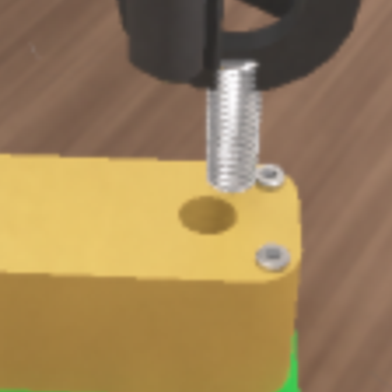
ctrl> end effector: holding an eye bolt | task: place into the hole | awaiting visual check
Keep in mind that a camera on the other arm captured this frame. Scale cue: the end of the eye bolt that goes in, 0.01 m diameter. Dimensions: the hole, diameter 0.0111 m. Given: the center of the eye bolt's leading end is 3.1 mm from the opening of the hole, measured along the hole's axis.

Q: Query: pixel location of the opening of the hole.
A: [207, 215]
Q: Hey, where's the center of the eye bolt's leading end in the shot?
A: [231, 177]
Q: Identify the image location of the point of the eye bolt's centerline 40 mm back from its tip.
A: [237, 4]
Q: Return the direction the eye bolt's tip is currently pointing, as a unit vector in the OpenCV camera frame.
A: [0.02, 0.79, 0.62]
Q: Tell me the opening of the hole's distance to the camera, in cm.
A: 25.9 cm
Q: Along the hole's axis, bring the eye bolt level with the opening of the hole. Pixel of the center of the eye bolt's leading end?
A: [230, 190]
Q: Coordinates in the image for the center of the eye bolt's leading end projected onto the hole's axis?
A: [208, 202]
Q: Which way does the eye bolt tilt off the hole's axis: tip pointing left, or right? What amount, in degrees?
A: Right, 1.0 degrees
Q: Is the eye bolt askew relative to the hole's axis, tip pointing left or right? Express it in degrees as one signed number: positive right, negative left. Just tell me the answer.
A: 1.0
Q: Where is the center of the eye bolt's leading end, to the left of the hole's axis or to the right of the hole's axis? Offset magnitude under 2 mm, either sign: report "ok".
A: Right
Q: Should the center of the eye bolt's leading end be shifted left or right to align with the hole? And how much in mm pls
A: Left, 4.0 mm
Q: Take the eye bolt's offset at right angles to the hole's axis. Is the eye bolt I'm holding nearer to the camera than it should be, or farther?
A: It's farther than it should be.
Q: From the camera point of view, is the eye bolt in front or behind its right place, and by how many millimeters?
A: Behind, 7.8 mm
